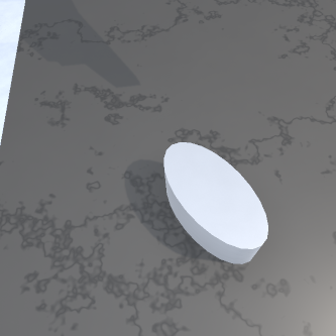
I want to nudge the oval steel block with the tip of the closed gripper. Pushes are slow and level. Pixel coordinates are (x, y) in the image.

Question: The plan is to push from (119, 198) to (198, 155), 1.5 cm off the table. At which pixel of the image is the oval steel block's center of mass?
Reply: (211, 203)

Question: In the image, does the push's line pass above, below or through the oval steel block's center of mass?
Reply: Above it

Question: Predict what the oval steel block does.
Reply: It slides, and turns clockwise by about 45° (seen from above).
